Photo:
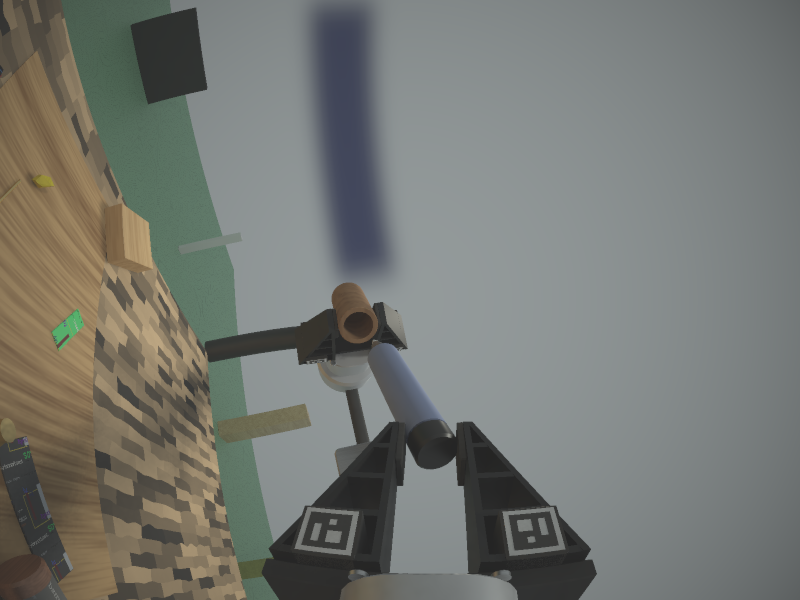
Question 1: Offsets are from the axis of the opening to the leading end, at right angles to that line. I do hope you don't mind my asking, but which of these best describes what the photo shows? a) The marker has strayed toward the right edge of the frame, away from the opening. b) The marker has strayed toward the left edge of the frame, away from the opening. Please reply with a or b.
a
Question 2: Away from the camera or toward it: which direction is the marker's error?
Away from the camera.
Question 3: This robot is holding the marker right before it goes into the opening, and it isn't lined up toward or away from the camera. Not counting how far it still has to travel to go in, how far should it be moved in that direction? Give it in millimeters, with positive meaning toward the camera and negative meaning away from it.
+10.5 mm
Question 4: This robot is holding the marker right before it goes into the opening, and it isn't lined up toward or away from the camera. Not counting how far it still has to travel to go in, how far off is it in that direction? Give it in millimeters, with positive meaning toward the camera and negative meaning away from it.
-10.5 mm
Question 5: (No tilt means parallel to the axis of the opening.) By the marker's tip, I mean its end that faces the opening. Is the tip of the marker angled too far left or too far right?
Too far left
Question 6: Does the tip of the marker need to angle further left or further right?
Further right
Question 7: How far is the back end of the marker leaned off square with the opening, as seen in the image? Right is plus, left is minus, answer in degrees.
2°
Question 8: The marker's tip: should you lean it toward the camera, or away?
toward
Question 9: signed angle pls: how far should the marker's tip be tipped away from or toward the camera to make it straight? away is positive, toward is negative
-2°
